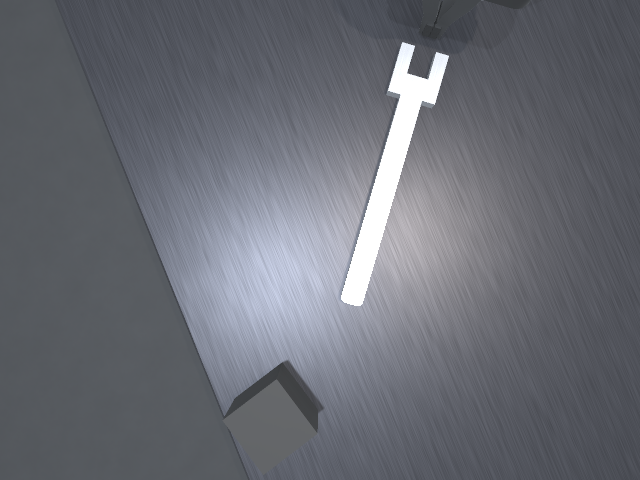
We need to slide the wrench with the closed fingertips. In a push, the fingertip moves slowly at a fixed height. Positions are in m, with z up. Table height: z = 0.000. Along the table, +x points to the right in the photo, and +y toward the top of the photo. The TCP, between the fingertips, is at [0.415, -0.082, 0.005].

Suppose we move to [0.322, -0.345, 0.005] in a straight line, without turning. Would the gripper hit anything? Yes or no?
Yes
